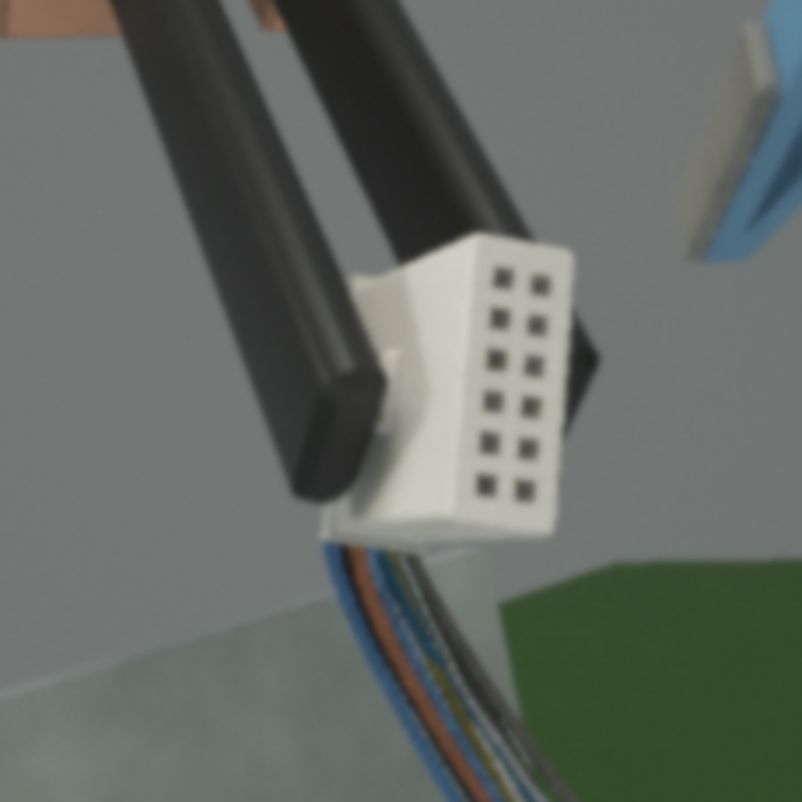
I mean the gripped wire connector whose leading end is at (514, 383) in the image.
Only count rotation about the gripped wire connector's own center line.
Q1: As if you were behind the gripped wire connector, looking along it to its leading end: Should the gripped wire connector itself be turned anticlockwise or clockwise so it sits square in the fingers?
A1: clockwise
